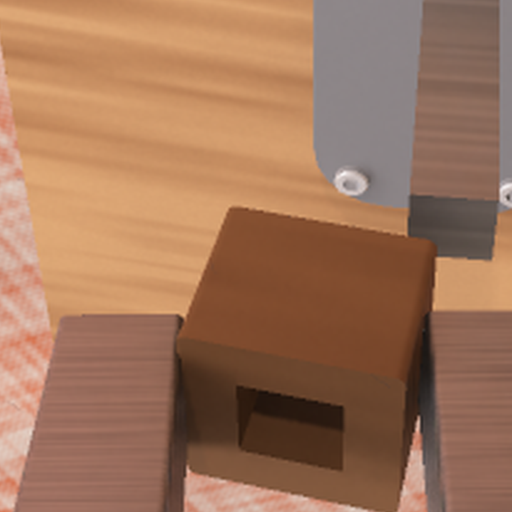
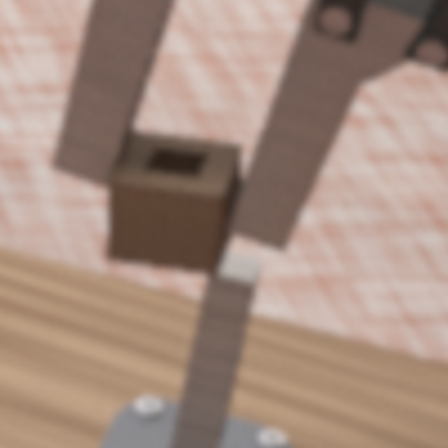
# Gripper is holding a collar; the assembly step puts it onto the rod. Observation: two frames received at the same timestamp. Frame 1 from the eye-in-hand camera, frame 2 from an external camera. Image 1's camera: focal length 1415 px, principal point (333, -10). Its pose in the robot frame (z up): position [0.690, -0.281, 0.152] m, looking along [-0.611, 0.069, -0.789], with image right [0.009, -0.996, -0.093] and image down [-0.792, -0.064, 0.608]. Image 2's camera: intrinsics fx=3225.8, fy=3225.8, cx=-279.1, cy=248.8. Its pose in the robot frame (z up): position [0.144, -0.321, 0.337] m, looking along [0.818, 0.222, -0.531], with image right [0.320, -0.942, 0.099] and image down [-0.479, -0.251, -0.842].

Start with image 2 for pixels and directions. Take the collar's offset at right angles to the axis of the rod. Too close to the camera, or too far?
Too close.
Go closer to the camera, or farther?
Farther.
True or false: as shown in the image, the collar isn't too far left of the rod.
False
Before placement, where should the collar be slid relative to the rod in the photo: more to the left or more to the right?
It should be slid more to the right.
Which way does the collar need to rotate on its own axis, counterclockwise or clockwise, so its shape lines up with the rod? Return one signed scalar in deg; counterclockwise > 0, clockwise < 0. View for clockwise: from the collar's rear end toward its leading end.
0.0
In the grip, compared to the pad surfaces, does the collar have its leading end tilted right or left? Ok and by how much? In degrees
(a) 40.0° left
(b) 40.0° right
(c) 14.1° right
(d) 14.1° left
c
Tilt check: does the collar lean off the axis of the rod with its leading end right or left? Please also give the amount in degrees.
7.5° right
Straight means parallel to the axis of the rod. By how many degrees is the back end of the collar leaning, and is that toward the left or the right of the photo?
7.5°, toward the left.
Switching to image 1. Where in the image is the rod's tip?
(451, 228)
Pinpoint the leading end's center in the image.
(331, 291)
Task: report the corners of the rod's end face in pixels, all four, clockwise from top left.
(409, 194), (499, 200), (492, 261), (405, 254)
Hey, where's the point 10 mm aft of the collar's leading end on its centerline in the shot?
(304, 382)
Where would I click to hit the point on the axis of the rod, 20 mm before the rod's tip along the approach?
(444, 420)
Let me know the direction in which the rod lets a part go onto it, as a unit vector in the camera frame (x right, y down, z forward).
[0.09, -0.61, 0.79]
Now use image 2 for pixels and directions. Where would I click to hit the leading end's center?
(172, 242)
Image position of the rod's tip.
(235, 265)
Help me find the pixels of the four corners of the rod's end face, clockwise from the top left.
(216, 247), (263, 259), (254, 282), (207, 270)
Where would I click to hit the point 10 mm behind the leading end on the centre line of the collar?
(175, 188)
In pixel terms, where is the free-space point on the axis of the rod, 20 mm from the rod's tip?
(258, 159)
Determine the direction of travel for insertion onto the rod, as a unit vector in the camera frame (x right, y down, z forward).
[-0.10, 0.84, 0.53]
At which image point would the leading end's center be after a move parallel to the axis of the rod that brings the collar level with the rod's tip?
(168, 263)
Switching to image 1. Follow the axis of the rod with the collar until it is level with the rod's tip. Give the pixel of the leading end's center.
(335, 256)
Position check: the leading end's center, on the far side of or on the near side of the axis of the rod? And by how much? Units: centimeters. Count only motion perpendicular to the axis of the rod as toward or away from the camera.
0.5 cm to the far side
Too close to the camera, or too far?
Too far.
